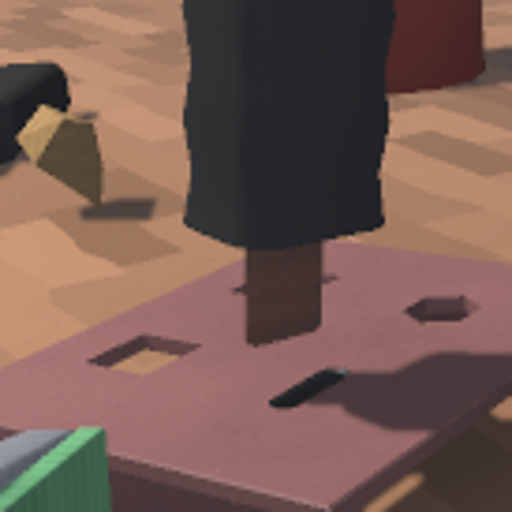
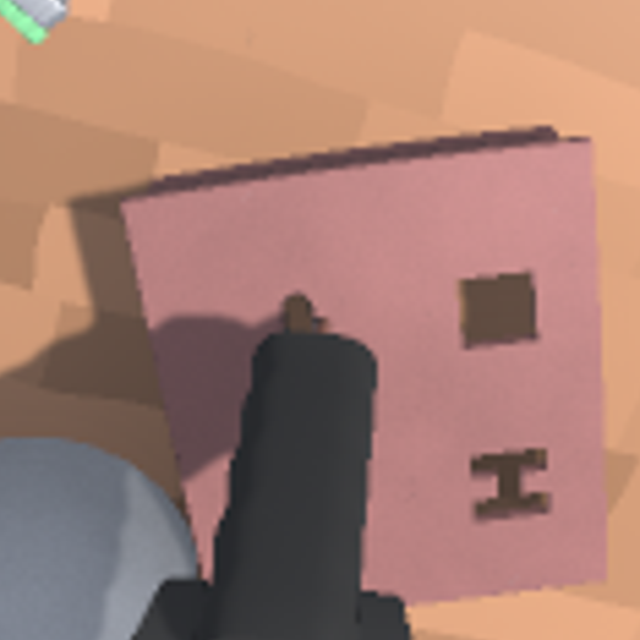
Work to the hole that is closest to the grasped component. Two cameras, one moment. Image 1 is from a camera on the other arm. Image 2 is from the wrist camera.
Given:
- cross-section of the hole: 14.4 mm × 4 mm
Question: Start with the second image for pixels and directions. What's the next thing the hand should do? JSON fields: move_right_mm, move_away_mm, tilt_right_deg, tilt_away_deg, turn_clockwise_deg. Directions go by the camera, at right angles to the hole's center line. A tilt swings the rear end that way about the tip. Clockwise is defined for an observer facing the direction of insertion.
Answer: {"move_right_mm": -2.9, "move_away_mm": 1.1, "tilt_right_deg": 7, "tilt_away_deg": -5, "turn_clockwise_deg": -11}
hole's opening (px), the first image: [310, 387]
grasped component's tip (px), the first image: [283, 335]
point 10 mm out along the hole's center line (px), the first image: [301, 322]
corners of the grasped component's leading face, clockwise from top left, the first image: [243, 342], [310, 324], [322, 329], [255, 347]
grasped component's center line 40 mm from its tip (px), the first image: [290, 50]
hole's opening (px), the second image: [301, 336]
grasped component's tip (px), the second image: [320, 349]
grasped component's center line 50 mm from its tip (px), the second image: [292, 547]
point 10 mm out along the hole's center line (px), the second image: [302, 362]
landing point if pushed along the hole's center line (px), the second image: [318, 328]
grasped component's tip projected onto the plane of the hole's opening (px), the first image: [290, 386]
